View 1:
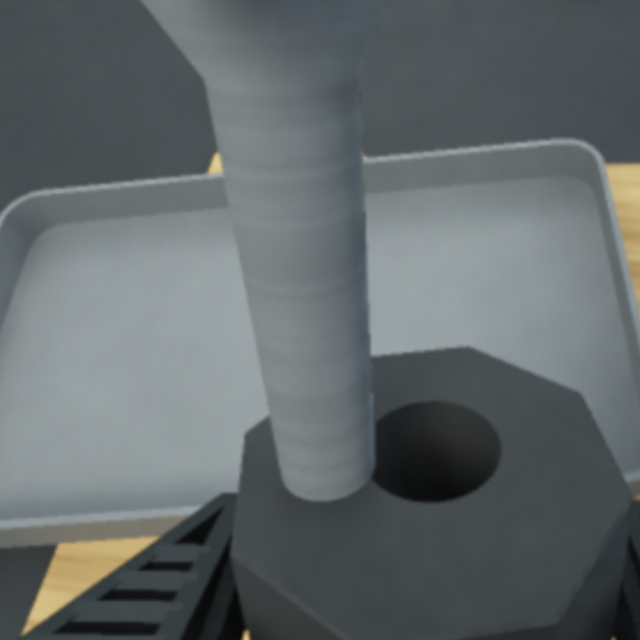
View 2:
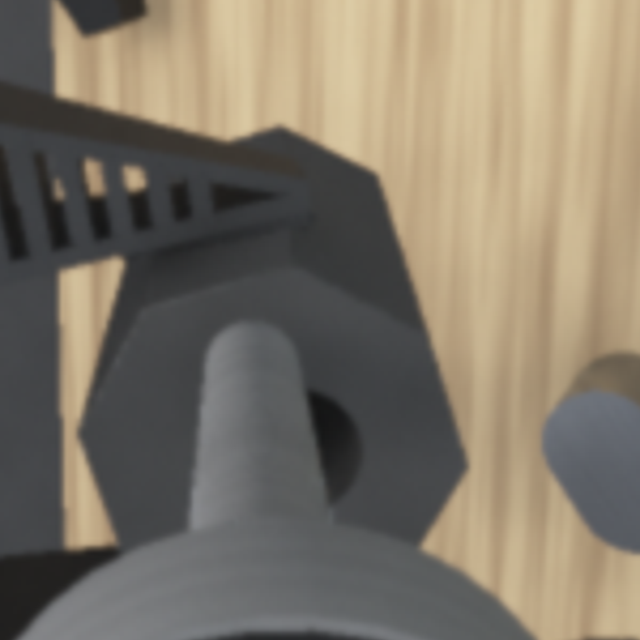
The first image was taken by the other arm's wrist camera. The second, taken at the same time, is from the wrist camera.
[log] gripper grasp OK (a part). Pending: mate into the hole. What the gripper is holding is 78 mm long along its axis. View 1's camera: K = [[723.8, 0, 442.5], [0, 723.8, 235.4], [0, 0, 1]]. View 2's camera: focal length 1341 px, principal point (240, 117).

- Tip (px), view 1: (328, 465)
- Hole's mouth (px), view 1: (431, 447)
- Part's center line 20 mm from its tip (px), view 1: (311, 315)
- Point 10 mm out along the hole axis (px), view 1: (429, 379)
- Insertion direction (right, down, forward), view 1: [0.01, 0.89, 0.47]
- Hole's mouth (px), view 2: (291, 452)
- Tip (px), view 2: (251, 364)
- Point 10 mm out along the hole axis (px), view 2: (294, 496)
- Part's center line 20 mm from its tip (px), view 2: (256, 446)
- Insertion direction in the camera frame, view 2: [0.01, -0.24, 0.97]
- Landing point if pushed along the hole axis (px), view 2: (251, 363)
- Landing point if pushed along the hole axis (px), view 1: (328, 467)

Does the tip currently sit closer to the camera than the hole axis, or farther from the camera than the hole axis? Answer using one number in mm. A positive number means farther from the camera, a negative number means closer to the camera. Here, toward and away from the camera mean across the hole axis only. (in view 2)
-11

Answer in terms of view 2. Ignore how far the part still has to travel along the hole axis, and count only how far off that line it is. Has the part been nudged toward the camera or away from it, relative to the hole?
Toward it

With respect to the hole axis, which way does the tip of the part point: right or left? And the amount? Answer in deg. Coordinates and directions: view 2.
2° left

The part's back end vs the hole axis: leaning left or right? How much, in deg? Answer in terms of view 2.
2° right

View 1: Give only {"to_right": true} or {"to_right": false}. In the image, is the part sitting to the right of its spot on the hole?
{"to_right": false}

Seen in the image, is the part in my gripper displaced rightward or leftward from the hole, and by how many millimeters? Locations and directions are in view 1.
Leftward, 12 mm
